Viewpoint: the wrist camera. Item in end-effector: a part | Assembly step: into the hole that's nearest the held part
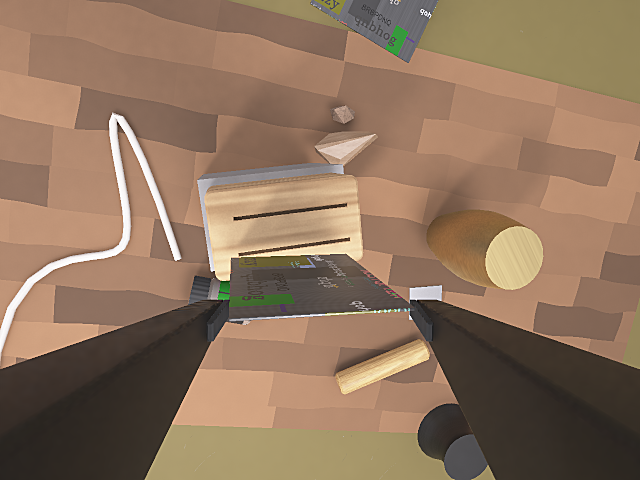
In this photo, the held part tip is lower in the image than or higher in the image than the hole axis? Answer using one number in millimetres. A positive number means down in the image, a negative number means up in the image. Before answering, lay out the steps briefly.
Tip at (289, 256), hole at (295, 246)
Gap along the axis ≈ 7.2 mm
Pushed straight in, it lands at (287, 253)
Its miss has a component of 6.2 px down in the image
Scale that way ≈ 2.03 px/mm
Offset = 6.2 / 2.03 = 3.1 mm
Final answer: 3.1
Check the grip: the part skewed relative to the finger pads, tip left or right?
left
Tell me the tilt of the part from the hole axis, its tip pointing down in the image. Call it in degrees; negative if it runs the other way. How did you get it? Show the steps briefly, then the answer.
Tip at (289, 256)
50 mm back along its center line: (306, 283)
If it were straight, that would be at (310, 284)
The difference has a component of 2.0 px up in the image
At about 2.68 px/mm, that's 2.0 / 2.68 = 0.7 mm
Its rear end leans asin(0.7 / 50) = 1° that way, so its tip points down in the image
Final answer: 1
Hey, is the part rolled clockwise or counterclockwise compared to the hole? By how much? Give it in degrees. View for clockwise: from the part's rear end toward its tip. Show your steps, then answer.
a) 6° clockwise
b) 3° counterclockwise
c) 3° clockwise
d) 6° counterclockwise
Across its tip, its midline runs from (233, 258) to (343, 254)
Matched to the hole, that would run from (234, 264) to (343, 249)
So it's rolled about 6° clockwise
Final answer: a
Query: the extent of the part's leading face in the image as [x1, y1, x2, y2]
[233, 253, 343, 259]
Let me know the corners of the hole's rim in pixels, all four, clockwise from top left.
(240, 252), (348, 237), (349, 241), (240, 256)
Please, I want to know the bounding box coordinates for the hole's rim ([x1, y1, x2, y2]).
[240, 237, 349, 256]
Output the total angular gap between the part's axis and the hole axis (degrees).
2
